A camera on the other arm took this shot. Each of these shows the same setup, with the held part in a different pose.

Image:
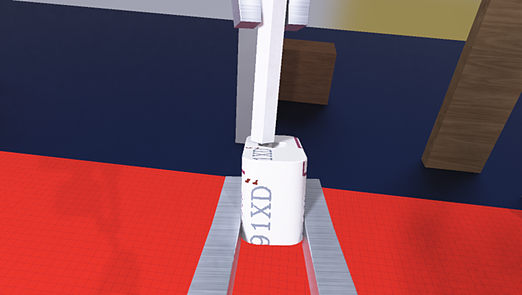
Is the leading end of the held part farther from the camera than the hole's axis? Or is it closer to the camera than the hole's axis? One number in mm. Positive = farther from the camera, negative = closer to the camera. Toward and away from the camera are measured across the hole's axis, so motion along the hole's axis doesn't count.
2.7

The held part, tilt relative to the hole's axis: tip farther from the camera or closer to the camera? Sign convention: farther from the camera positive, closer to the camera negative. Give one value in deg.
9

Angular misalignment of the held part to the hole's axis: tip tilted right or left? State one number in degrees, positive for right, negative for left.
-3

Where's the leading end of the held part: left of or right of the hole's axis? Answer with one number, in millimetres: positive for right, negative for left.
-3.2

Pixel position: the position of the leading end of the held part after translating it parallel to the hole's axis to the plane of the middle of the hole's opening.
(262,142)

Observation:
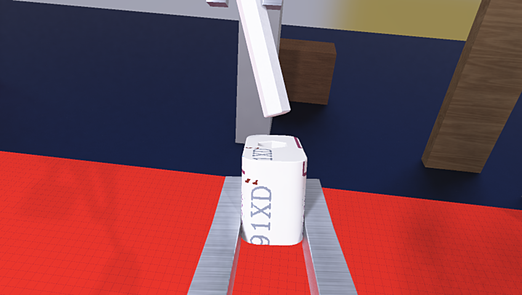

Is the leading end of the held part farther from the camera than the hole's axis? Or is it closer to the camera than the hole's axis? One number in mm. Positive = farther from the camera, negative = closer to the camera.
-0.8

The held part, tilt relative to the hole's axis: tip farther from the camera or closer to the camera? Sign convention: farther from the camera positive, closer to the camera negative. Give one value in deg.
-13

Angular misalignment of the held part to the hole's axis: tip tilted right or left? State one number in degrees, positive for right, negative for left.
15

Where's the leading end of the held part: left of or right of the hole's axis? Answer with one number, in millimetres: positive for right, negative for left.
1.3

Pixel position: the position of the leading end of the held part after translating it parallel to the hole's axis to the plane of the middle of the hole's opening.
(276,144)

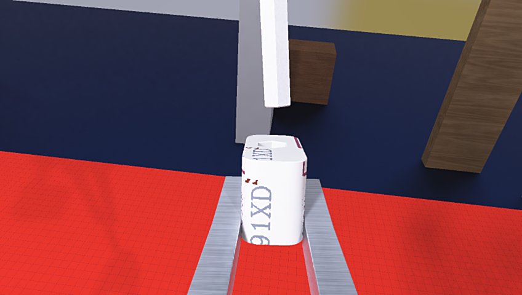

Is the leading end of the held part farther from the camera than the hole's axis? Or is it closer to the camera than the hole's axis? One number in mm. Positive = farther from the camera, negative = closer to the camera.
-4.4

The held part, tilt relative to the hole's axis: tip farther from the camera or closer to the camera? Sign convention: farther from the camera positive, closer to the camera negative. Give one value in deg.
0

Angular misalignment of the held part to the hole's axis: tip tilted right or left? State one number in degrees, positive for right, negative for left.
4

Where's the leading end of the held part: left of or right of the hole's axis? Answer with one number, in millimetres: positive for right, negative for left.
1.1

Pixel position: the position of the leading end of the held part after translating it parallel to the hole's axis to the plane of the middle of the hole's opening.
(275,147)

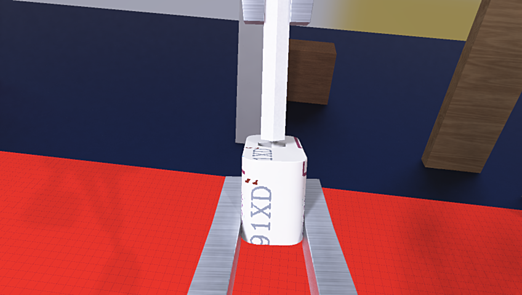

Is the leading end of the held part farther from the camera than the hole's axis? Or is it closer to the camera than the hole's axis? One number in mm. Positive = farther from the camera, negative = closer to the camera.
0.0

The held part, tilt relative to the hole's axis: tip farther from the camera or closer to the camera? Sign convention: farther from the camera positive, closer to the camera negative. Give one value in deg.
0

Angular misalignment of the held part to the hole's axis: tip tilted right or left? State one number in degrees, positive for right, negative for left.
0

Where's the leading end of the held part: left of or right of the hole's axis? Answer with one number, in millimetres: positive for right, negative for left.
0.0

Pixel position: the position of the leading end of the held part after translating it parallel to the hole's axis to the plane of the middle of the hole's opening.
(272,144)

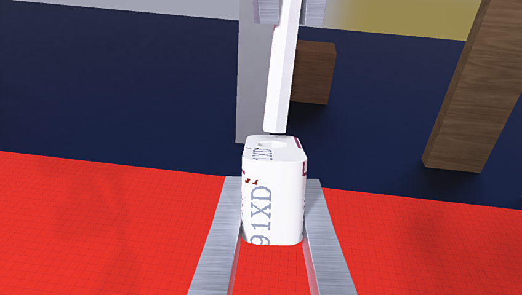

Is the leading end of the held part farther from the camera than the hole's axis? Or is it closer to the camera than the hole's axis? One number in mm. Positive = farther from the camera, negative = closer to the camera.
9.0

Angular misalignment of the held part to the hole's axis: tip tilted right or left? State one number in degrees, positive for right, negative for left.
-4

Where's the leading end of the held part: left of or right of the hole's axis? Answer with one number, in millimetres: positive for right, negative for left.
0.4

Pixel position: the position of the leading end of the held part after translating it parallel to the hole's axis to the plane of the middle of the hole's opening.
(273,138)

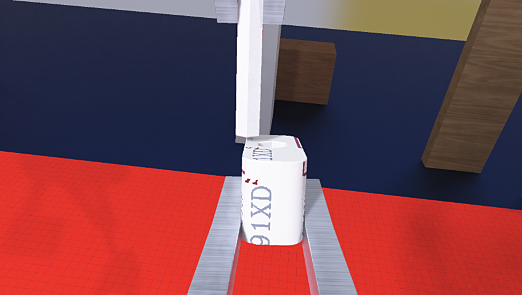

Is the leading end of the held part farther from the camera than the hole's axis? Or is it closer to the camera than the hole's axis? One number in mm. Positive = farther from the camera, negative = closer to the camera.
3.7

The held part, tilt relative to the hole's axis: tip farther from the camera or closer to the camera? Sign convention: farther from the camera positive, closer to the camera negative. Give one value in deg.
3

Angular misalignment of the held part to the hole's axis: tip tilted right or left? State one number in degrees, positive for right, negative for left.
0

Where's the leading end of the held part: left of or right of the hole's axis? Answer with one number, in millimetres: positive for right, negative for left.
-8.0

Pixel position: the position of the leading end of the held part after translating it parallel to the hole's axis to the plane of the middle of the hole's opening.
(247,141)

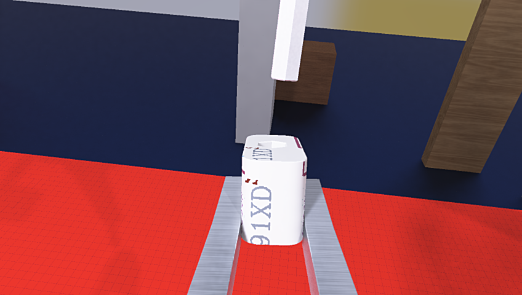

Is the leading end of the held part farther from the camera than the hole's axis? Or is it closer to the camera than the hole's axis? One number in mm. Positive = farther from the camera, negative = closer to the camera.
-6.1

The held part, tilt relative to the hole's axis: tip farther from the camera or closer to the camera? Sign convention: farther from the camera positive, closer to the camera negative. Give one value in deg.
3

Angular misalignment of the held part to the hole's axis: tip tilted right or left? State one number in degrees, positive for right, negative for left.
-5

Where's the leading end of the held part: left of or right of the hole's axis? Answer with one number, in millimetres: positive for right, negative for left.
2.8

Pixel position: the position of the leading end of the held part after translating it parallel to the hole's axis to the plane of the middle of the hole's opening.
(281,148)
